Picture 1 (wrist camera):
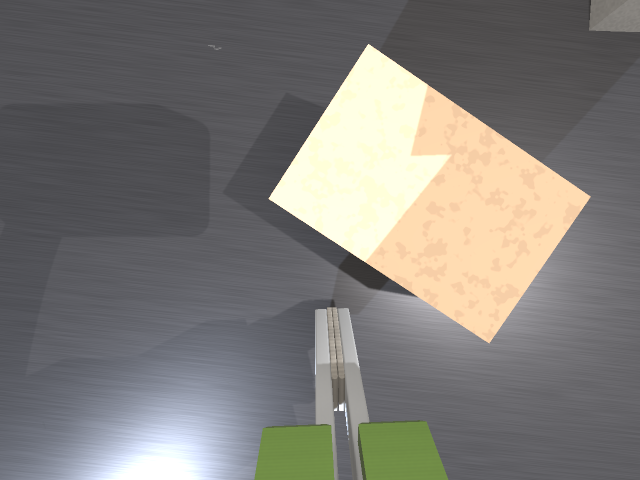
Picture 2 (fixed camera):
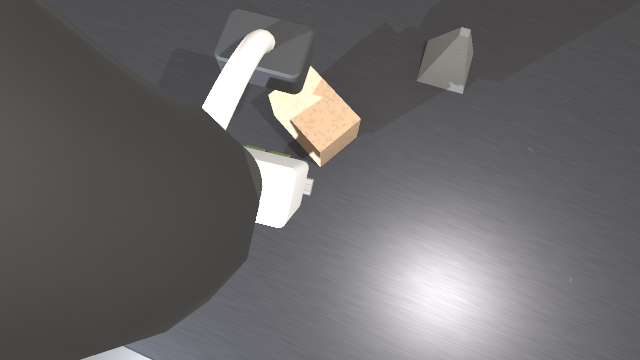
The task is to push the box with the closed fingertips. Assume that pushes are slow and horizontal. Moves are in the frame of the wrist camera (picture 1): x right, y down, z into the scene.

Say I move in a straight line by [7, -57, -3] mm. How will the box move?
It slides, and turns clockwise by about 40° (seen from above).

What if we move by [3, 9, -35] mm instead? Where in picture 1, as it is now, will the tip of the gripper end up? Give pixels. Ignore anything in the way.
[348, 394]
